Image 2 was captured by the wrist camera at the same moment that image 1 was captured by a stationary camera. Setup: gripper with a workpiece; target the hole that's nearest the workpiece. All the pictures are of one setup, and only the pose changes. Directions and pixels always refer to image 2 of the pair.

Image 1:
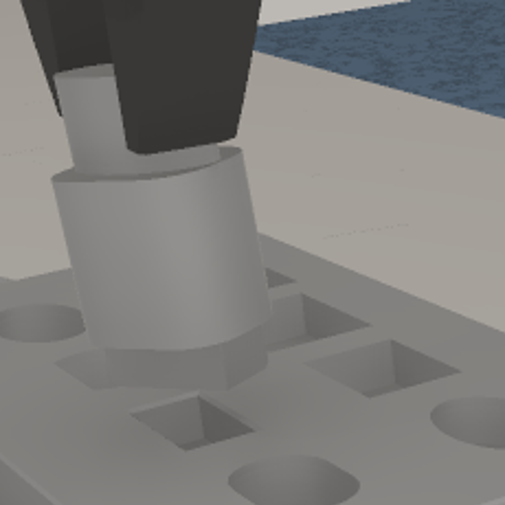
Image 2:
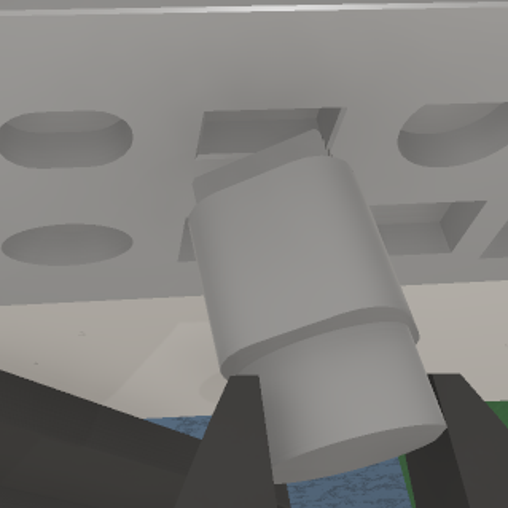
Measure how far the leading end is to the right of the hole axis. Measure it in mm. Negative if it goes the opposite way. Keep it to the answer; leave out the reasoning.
-2.4

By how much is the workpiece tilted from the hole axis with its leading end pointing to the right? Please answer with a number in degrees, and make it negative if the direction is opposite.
-3

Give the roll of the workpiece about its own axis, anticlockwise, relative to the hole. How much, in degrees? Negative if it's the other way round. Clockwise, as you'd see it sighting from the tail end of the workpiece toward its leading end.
30

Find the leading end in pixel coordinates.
[264, 169]

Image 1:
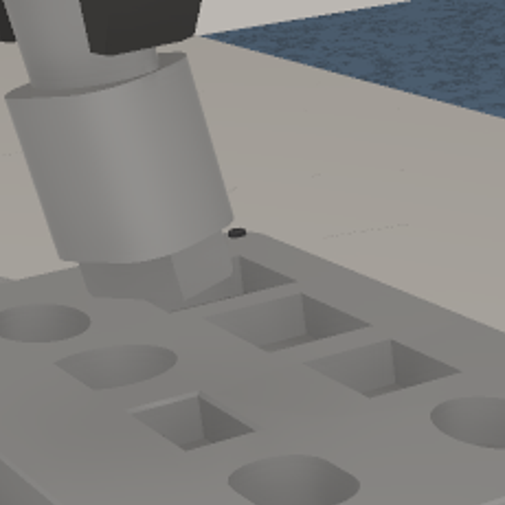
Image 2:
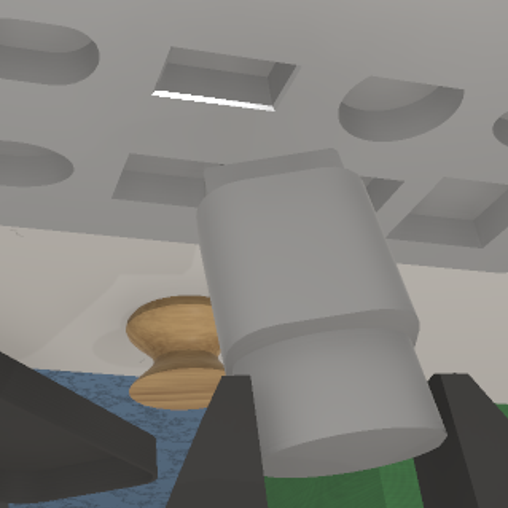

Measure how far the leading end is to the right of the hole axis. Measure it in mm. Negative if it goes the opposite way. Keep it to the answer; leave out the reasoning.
5.4

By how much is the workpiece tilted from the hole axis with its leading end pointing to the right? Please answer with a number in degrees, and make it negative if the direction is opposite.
-6

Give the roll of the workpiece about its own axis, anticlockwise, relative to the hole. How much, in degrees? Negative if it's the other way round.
20

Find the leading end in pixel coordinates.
[268, 178]

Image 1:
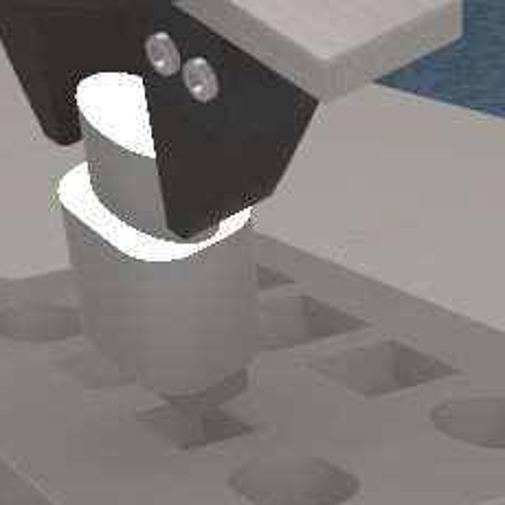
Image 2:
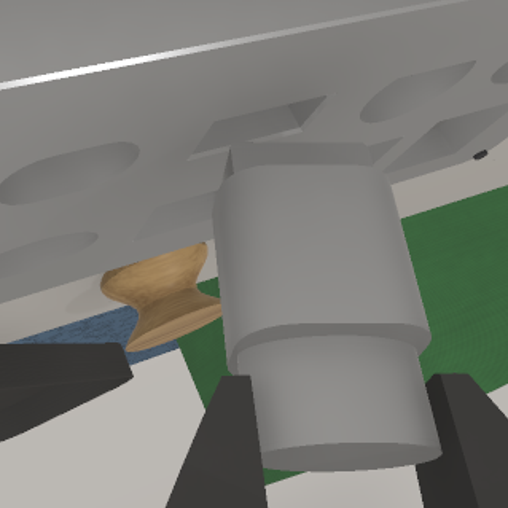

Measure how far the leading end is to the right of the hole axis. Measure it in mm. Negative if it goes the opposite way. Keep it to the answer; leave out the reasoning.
1.9

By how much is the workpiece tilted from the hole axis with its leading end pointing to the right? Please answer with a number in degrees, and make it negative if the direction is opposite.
14

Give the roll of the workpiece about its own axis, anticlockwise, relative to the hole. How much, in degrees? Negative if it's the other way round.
11

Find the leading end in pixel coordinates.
[291, 161]

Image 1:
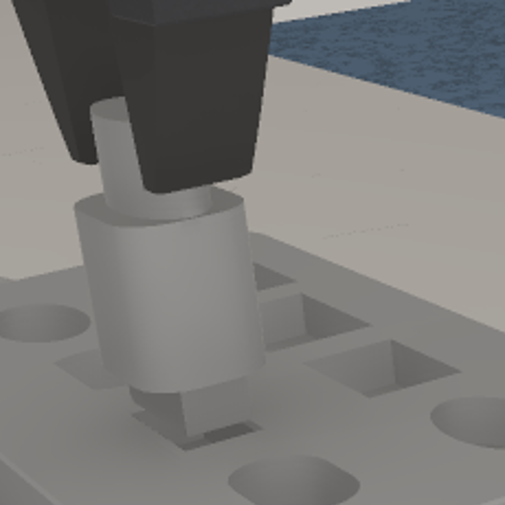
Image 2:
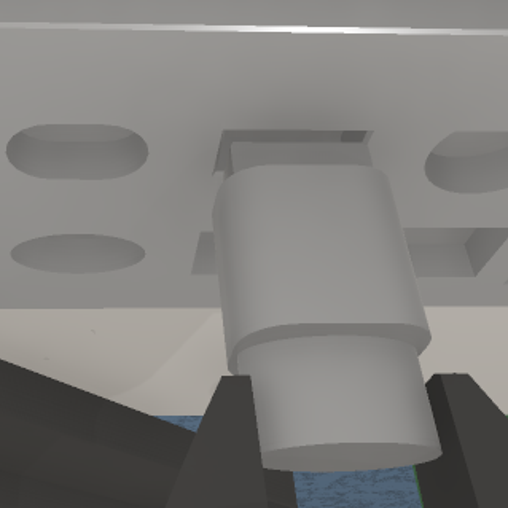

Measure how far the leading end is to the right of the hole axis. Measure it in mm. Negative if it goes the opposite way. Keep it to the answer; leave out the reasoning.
0.0

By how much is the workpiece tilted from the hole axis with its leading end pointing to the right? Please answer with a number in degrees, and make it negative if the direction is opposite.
0

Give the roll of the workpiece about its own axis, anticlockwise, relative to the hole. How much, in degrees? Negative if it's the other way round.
0

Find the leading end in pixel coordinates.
[291, 161]

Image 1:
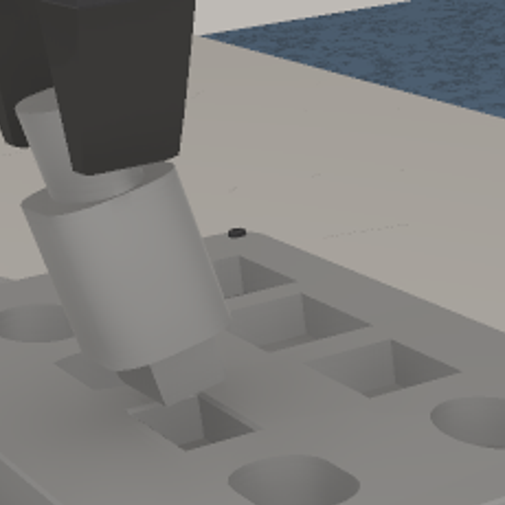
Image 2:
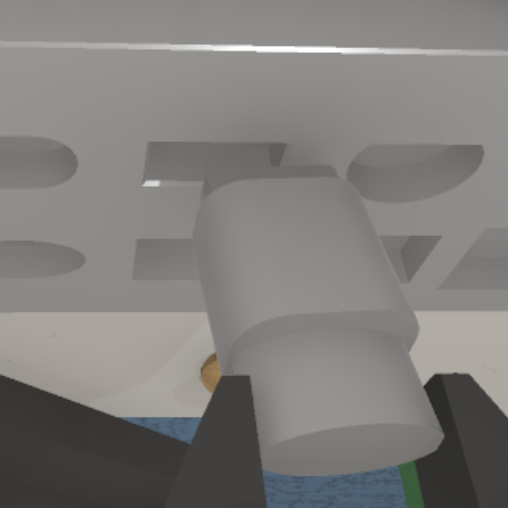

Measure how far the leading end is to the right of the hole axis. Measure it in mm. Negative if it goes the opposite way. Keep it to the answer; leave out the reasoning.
8.4

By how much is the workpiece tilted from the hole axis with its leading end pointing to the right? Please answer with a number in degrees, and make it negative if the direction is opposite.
-7

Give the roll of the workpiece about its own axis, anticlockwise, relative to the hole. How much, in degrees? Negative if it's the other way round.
-2

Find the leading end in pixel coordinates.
[263, 188]
